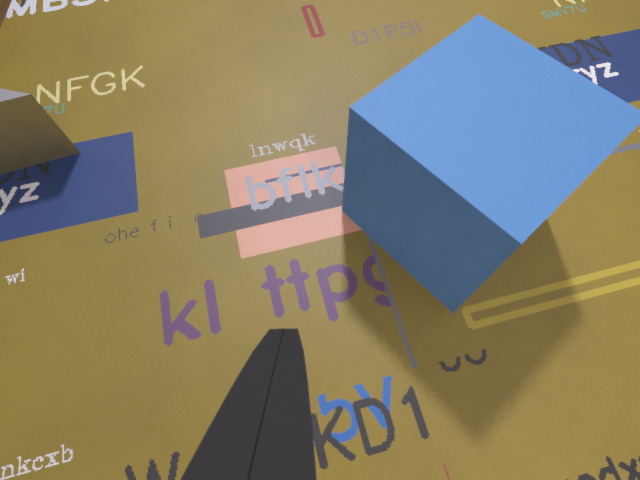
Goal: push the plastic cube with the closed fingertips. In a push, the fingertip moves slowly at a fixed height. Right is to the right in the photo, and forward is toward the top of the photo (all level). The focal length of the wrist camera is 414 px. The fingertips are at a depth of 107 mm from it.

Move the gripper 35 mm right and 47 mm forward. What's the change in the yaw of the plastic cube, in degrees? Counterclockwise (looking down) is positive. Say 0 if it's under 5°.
-12

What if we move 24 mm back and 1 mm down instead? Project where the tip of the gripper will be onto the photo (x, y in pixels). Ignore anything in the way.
(281, 438)

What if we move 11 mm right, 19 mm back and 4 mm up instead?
(325, 411)

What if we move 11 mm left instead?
(242, 334)

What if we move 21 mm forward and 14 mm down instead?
(290, 278)

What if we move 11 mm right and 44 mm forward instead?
(325, 191)
